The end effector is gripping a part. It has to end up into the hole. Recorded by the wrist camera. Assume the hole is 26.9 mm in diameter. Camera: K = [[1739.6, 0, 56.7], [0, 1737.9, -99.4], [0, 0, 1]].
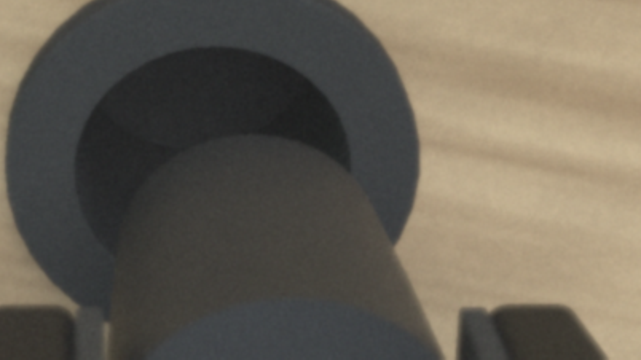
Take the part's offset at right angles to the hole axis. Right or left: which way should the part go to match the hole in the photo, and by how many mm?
Left, 2 mm
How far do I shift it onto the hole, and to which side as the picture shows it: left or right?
2 mm to the left
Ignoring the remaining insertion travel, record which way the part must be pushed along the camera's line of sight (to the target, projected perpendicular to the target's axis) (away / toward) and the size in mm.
Toward, 2 mm
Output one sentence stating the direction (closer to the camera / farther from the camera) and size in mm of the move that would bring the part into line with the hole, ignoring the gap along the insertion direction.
Move it 2 mm closer to the camera.
